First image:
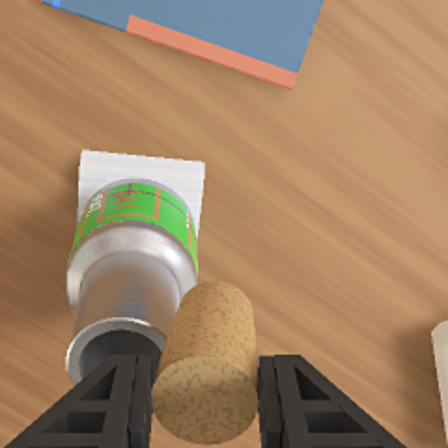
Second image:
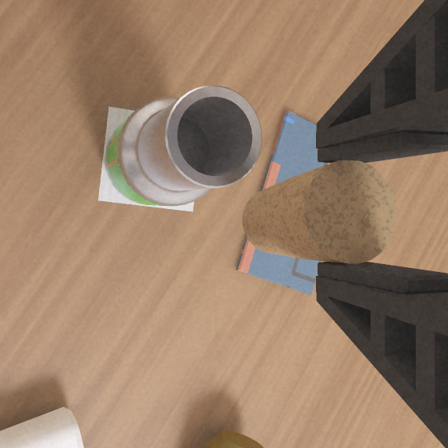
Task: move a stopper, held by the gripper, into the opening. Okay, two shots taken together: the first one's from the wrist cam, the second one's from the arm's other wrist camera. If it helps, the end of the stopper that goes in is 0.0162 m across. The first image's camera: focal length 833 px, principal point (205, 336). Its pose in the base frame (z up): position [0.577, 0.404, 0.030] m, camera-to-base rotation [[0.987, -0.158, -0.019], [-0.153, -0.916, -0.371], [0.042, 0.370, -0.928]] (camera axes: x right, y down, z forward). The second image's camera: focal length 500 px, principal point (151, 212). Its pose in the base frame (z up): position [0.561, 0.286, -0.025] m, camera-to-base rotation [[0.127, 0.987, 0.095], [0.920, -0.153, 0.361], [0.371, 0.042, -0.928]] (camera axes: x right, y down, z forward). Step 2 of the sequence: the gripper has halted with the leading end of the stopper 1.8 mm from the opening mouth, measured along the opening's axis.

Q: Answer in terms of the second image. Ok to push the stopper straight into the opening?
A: Not yet. Swing the stopper's back end 6° down in the image, pivoting on its tip. Move the stopper 19.5 mm up in the image and 10.7 mm towards the camera. Then guide it straight in.
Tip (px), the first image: (215, 314)
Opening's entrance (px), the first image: (122, 367)
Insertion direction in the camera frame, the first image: [-0.02, -0.51, 0.86]
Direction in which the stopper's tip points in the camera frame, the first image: [0.07, -0.51, 0.86]
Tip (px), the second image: (272, 220)
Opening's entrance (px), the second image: (215, 136)
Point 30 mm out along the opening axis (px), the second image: (281, 113)
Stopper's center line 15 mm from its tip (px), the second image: (308, 216)
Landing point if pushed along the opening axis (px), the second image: (268, 220)
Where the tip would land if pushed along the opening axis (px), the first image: (215, 309)
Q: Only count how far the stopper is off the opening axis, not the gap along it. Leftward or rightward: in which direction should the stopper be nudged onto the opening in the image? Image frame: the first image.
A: Leftward
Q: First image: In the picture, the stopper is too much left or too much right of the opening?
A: Too much right
